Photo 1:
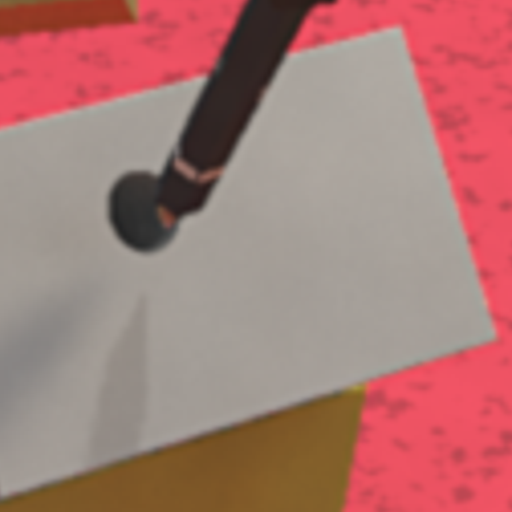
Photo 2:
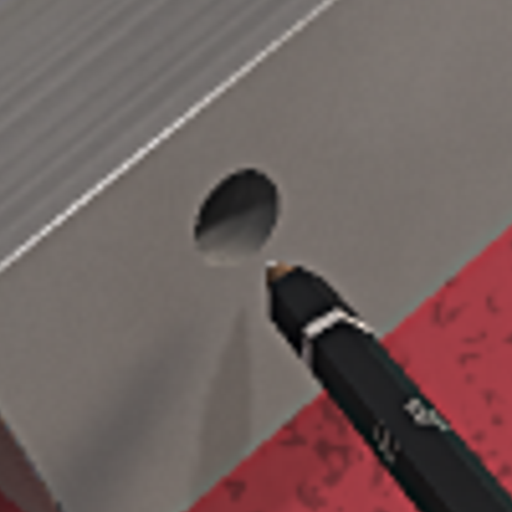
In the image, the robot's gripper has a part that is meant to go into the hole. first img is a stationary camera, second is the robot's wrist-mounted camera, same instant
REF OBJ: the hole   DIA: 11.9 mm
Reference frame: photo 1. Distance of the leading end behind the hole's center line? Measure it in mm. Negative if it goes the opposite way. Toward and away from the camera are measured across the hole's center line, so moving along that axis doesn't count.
-1.5
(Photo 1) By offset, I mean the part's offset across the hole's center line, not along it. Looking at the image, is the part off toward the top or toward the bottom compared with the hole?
It's off toward the bottom of the image.
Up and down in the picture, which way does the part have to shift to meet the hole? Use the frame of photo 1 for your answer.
Up
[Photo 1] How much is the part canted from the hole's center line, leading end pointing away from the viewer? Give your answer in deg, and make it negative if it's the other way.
15
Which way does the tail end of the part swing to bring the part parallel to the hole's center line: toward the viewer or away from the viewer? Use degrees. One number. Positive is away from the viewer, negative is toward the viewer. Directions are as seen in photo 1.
15
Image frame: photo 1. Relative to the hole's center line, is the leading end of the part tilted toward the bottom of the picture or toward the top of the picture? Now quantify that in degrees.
17° down
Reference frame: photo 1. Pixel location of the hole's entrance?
(143, 211)
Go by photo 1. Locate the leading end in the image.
(164, 223)
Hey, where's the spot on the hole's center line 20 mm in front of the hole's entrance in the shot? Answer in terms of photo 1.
(223, 183)
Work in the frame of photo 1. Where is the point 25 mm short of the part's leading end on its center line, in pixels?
(203, 149)
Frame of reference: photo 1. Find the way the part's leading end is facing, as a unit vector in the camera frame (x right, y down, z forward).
[-0.08, 0.37, 0.92]
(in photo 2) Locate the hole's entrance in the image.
(237, 219)
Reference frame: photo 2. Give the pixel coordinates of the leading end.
(269, 264)
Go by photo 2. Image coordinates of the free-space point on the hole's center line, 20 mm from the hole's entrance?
(350, 294)
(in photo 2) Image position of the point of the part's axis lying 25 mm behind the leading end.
(340, 351)
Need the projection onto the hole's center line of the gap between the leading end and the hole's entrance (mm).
6.1
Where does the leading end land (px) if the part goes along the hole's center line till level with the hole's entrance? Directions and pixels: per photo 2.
(236, 241)
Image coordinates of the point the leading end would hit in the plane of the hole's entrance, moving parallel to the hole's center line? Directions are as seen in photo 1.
(141, 231)
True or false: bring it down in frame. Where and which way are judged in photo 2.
False
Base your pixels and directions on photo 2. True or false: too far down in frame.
True
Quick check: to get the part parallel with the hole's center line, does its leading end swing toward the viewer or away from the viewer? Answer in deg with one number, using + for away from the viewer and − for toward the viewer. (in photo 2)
-22
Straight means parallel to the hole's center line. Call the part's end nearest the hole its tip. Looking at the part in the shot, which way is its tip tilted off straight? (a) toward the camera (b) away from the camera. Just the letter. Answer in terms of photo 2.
b
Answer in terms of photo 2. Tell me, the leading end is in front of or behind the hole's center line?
behind
